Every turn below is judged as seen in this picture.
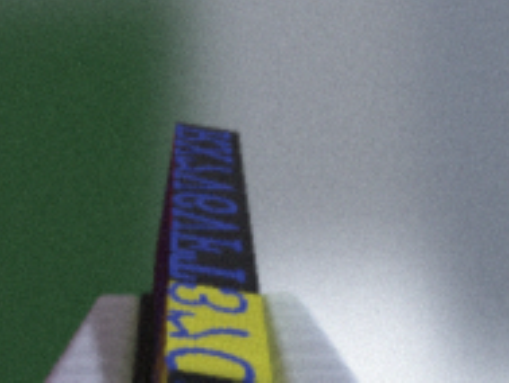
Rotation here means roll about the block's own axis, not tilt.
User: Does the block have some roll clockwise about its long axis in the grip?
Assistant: Yes
